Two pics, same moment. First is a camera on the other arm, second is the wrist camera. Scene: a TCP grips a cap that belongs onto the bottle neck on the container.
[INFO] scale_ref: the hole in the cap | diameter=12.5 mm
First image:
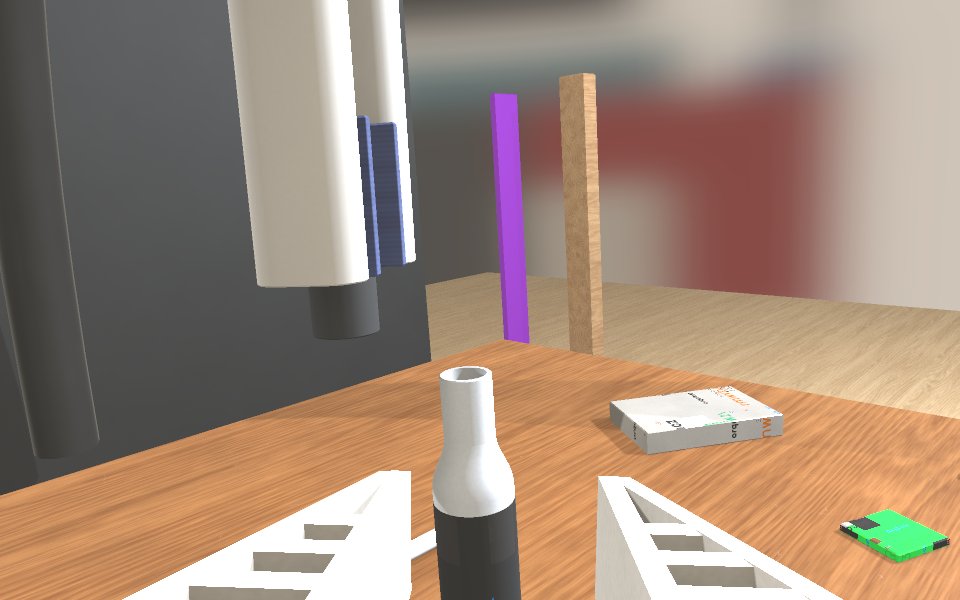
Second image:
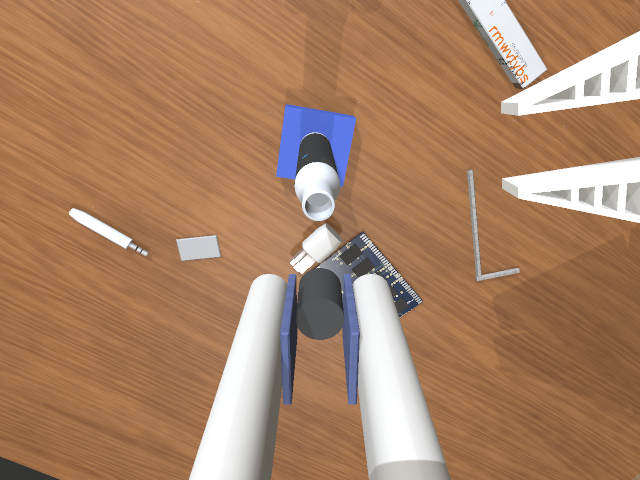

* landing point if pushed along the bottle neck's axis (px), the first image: (350, 374)
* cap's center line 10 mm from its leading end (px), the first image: (342, 289)
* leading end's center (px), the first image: (346, 332)
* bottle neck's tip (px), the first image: (465, 373)
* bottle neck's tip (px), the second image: (318, 206)
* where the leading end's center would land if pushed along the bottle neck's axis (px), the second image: (319, 274)
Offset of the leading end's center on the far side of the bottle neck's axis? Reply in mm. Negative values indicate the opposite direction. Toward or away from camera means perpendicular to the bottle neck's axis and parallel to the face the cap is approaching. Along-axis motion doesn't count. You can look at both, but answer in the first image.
9
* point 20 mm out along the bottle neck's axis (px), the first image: (459, 285)
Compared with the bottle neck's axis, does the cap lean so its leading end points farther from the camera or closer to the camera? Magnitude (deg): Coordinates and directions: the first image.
closer, 1 degree
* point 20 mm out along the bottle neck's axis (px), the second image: (319, 225)
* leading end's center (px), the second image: (319, 286)
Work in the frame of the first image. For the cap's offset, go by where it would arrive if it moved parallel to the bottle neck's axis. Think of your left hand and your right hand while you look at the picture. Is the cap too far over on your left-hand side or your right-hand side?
It's too far over on the left-hand side.
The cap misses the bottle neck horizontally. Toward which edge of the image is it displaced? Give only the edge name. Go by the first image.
left
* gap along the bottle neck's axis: 10 mm
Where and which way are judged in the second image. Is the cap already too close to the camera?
No
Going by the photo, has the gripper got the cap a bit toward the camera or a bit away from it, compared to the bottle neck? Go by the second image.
A bit away from the camera, 27 mm.
